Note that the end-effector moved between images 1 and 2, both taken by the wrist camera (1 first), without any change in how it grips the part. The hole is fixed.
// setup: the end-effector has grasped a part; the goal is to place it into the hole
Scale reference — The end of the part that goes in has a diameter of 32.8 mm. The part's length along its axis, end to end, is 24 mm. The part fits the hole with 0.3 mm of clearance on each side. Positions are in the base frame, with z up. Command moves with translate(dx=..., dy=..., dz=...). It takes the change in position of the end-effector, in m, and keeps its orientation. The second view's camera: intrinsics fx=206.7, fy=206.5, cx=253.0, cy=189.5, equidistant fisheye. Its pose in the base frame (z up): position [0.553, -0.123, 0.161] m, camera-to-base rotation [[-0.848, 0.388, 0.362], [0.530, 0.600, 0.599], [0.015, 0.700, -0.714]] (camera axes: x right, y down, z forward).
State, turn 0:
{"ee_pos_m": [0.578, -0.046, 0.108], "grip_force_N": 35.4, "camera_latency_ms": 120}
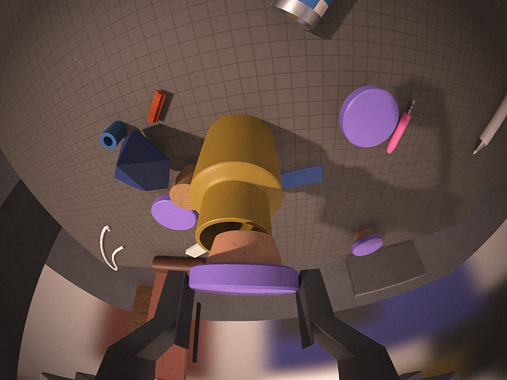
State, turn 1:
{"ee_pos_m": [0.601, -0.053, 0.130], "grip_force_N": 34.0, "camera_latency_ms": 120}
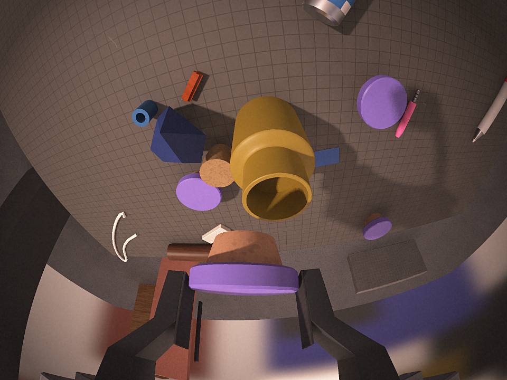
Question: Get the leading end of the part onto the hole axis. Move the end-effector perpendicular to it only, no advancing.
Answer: translate(dx=-0.014, dy=0.009, dz=0.000)
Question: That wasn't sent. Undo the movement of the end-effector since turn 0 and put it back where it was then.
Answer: translate(dx=-0.023, dy=0.007, dz=-0.022)
